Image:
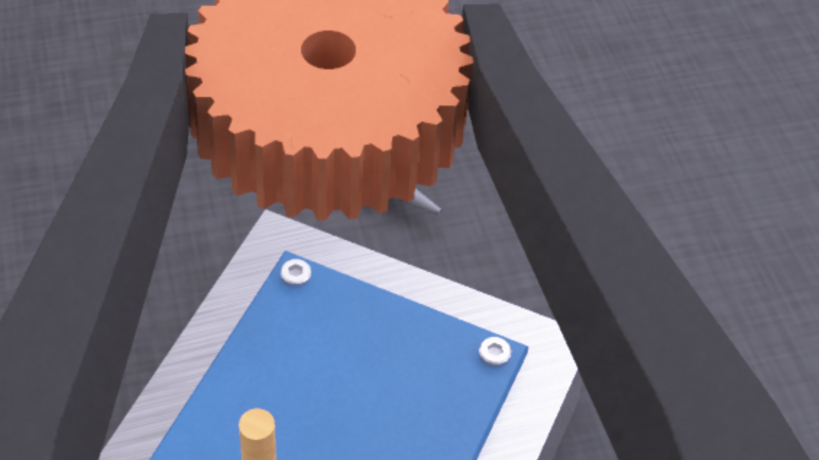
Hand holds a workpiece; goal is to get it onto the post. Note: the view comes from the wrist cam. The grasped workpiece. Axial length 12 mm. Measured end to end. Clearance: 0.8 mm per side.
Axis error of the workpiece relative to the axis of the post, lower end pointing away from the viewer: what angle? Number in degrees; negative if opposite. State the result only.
+1
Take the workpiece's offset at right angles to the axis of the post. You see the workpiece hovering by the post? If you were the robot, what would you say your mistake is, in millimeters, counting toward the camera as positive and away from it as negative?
-10.6 mm
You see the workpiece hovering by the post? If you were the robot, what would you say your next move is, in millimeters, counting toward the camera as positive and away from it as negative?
+10.6 mm
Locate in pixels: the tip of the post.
[256, 423]
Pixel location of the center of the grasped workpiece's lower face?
[327, 112]
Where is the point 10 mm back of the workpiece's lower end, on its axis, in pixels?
[328, 60]
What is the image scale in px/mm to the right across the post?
6.3
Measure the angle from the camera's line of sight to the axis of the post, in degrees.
32 degrees
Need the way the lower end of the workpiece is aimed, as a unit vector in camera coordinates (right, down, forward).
[-0.01, 0.70, 0.72]
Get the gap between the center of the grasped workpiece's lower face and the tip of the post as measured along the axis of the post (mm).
60.1 mm
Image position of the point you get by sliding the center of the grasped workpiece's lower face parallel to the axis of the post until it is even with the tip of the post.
[328, 364]
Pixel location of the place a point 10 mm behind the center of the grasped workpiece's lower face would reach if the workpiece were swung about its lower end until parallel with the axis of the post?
[327, 59]
